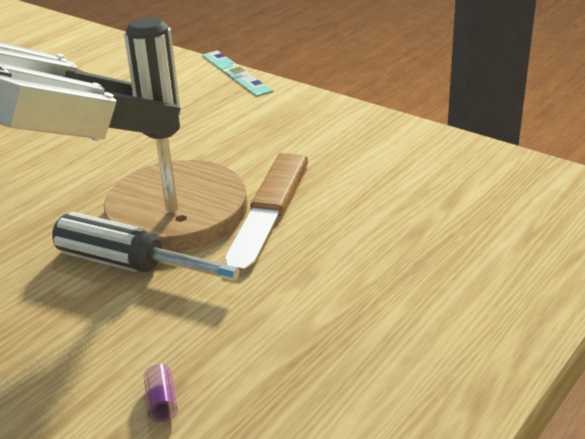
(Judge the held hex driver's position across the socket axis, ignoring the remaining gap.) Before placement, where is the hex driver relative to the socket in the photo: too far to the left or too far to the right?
It's too far to the left.
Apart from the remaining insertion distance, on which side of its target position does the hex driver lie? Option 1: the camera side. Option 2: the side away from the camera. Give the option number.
2
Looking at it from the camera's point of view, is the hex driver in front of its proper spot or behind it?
behind
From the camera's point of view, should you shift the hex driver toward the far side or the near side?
The near side
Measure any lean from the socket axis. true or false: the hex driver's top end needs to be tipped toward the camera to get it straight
true
